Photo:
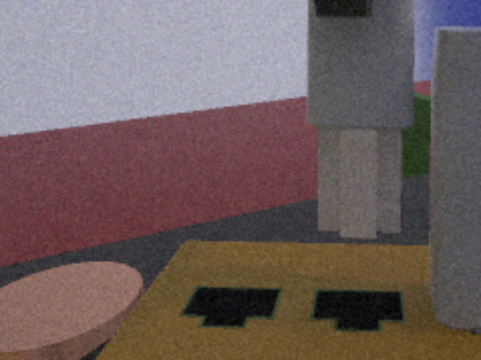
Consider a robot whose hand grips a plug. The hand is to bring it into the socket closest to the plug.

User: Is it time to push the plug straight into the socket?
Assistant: Not yet. Move the plug 4.5 mm to the near side. Then guide it straight in.
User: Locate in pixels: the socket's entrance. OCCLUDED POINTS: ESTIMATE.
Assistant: (358, 304)
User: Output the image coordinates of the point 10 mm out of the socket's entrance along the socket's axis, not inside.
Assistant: (358, 233)
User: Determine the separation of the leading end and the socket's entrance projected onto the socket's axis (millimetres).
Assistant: 9.6
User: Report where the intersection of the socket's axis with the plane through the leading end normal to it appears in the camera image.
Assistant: (358, 236)
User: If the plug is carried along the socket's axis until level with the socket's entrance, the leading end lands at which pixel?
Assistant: (359, 287)
